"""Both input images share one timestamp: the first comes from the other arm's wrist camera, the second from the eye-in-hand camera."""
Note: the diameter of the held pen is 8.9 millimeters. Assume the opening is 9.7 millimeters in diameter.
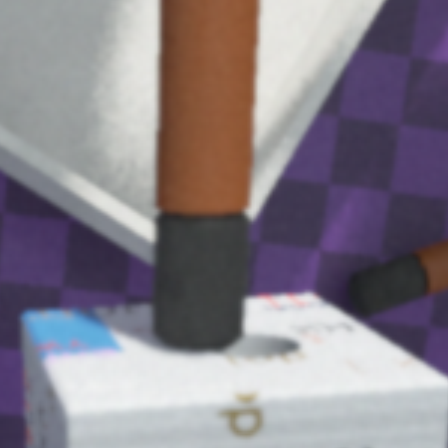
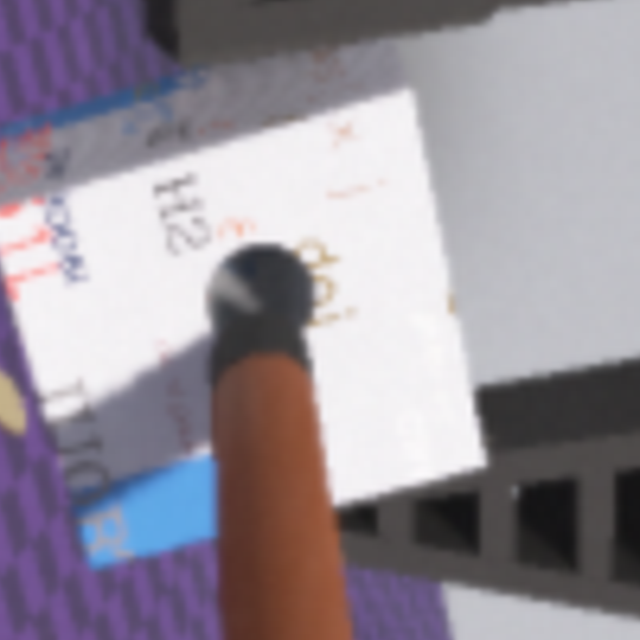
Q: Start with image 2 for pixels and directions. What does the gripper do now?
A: Move the held pen 0.7 mm right and 5.0 mm to the near side. Then push it straight in.
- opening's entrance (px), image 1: (251, 345)
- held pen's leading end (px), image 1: (197, 343)
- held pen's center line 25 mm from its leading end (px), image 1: (207, 65)
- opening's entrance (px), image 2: (260, 299)
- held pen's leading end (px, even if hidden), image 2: (259, 358)
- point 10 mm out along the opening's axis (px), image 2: (265, 337)
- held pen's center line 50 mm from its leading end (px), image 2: (280, 580)
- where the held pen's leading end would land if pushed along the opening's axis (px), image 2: (259, 357)
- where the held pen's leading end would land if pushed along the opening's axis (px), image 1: (197, 345)
